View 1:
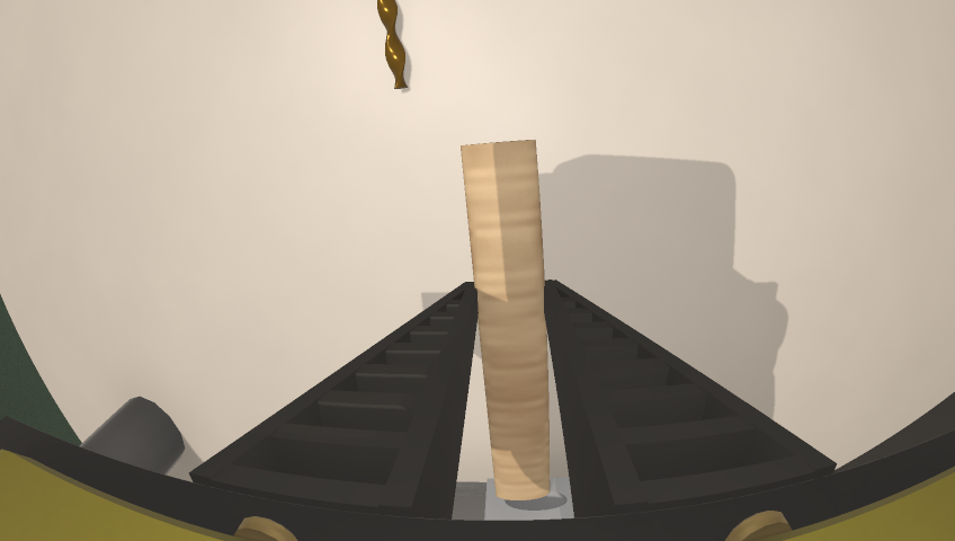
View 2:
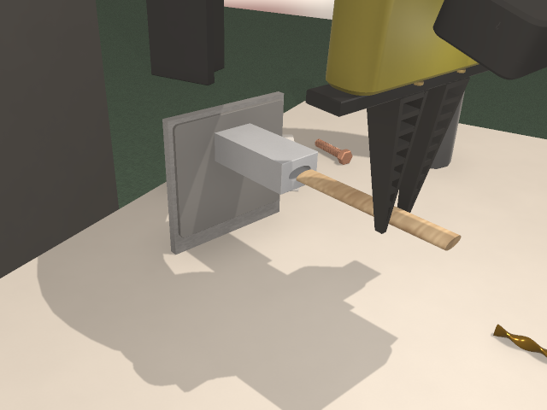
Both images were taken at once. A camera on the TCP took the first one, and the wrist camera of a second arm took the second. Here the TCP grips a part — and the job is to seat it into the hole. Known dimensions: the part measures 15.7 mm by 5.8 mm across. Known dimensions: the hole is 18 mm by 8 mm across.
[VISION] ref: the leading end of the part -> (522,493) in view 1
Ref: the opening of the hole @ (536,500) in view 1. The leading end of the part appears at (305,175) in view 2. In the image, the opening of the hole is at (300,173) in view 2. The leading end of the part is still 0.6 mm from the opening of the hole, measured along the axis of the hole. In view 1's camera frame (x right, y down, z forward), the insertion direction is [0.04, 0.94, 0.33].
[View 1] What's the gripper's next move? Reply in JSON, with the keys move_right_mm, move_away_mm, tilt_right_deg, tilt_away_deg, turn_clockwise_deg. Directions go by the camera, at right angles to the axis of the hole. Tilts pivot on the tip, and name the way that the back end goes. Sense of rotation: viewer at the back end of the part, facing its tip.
{"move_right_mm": 4.0, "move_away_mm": -2.1, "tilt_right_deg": 3, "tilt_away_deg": -2, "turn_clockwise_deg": 0}
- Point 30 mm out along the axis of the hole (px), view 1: (540,421)
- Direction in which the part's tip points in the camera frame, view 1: [0.09, 0.95, 0.29]
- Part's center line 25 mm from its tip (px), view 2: (338,190)
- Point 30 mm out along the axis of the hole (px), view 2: (338,191)
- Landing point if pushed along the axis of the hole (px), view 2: (304,175)
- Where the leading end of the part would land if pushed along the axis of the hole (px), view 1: (522,494)
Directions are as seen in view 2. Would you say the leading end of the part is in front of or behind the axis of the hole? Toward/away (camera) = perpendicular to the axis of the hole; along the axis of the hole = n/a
Behind
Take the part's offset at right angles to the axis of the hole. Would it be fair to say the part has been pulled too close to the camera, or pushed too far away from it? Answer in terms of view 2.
pushed
